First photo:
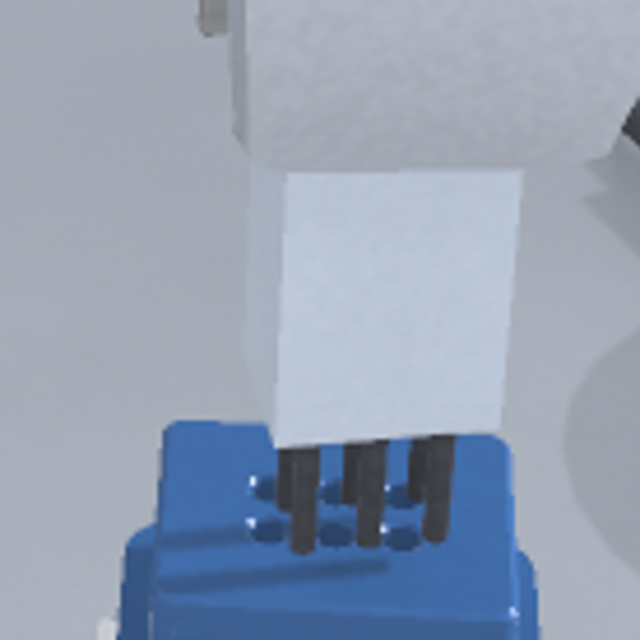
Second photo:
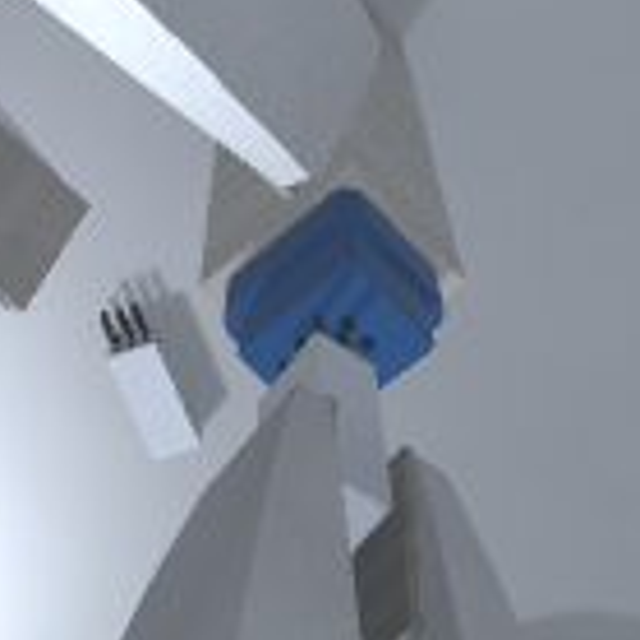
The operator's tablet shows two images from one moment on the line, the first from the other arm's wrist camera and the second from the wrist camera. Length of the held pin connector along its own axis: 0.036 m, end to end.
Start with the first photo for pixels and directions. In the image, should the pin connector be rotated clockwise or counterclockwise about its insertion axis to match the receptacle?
clockwise
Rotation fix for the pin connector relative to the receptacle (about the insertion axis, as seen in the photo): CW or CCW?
CW
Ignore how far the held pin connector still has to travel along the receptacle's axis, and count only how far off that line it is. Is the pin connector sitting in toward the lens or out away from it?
in
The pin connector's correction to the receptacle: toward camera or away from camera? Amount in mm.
Away from camera, 2.5 mm.
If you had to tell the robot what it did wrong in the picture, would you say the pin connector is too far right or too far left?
I'd say it's too far right.
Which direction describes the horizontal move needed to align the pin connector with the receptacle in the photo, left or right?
Left
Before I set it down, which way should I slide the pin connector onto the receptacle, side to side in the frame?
Left
